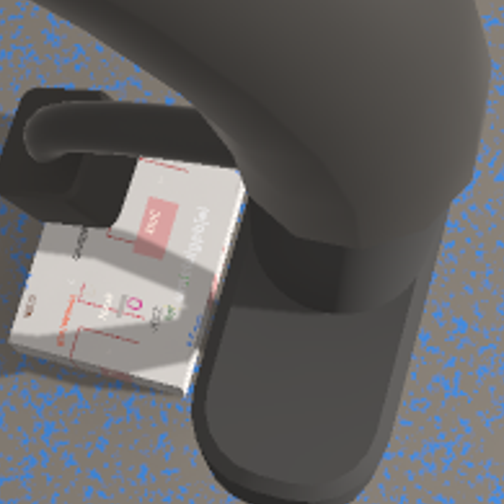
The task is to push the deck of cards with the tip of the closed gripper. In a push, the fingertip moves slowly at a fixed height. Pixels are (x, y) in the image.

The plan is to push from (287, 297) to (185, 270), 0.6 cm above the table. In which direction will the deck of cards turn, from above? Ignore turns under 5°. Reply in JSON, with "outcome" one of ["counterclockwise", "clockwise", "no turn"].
{"outcome": "no turn"}
